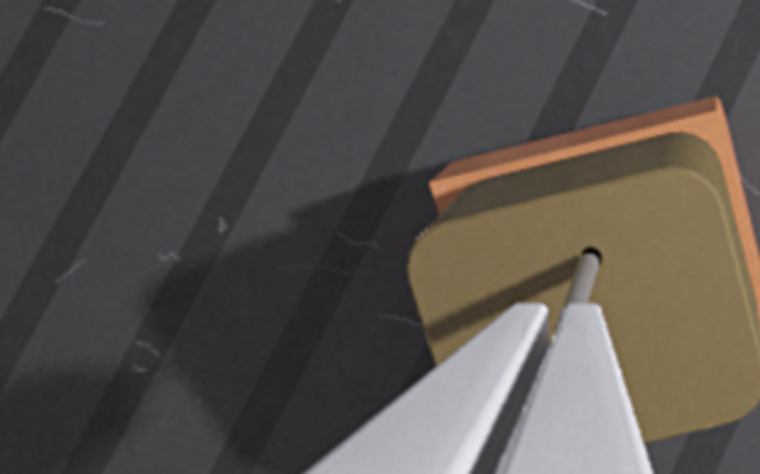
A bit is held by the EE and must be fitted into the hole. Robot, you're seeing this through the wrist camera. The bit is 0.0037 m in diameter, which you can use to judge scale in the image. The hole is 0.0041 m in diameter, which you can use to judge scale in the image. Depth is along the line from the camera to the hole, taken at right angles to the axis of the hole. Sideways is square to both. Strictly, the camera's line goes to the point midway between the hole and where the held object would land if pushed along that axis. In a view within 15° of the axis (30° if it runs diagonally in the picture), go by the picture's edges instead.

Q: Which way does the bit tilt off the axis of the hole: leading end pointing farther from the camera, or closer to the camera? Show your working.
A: If it were straight, the bit would be seen about 18° from end-on
It's seen about 23° from end-on
Its rear end leans 23 - 18 = 5° farther from the camera, so its leading end points closer to the camera
Final answer: Closer
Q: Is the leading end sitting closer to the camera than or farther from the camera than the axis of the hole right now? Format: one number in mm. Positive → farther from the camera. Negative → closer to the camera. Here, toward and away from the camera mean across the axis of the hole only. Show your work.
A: Leading end at (588, 262), hole at (589, 258)
Gap along the axis ≈ 1.3 mm
Pushed straight in, it lands at (589, 260)
Its miss has a component of 2.5 px farther from the camera
Scale that way ≈ 5.25 px/mm
Offset = 2.5 / 5.25 = 0.5 mm
Final answer: 0.5
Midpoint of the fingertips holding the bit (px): (559, 340)
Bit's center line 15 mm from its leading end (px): (578, 295)
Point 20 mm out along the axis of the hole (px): (577, 292)
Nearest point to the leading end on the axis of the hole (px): (589, 260)
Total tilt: 5°
